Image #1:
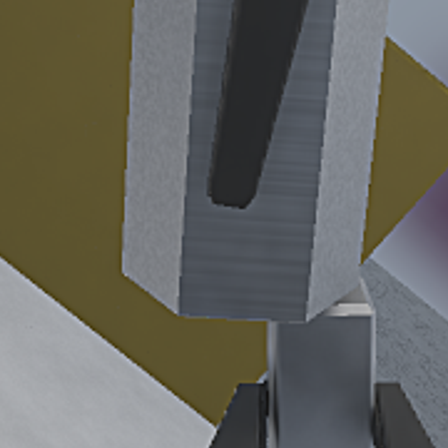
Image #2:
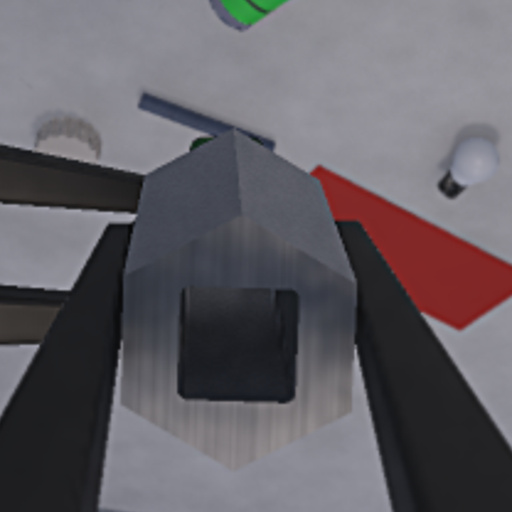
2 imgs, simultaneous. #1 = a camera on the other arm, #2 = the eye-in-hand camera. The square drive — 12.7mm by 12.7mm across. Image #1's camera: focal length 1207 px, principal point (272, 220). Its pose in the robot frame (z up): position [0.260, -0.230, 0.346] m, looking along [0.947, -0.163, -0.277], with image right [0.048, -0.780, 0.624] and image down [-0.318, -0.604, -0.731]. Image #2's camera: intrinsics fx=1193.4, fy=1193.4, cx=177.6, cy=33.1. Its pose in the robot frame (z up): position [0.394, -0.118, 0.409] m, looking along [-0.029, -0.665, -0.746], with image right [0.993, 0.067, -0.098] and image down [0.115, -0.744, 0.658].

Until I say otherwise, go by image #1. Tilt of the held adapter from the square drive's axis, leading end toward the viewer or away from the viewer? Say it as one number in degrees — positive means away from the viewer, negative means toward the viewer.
-1
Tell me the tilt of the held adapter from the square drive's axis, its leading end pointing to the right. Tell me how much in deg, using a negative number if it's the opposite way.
-5
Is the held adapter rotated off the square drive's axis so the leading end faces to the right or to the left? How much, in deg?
5° left
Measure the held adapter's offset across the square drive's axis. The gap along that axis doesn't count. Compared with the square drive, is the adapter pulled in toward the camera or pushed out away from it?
Pulled in
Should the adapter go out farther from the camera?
Yes
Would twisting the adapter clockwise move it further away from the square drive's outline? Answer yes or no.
Yes
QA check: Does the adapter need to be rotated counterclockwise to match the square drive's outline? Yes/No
Yes
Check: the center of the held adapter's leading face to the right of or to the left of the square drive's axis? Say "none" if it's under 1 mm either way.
Left
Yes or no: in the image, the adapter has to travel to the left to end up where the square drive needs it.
No
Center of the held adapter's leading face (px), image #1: (240, 281)
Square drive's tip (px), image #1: (319, 288)
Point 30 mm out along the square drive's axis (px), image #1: (319, 52)
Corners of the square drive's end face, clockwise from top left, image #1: (274, 274), (356, 272), (368, 303), (280, 306)
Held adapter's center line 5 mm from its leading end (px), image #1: (243, 243)
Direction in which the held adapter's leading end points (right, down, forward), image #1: [-0.08, 0.95, 0.30]
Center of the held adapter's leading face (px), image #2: (230, 225)
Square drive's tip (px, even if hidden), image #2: (232, 290)
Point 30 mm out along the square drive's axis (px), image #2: (235, 351)
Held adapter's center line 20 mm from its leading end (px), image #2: (233, 270)
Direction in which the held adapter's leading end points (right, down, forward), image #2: [0.03, -0.13, 0.99]
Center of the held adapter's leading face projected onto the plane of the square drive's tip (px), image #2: (230, 223)
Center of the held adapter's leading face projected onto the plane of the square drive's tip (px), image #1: (240, 292)
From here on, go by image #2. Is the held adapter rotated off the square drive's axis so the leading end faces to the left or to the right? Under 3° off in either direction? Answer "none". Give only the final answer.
none
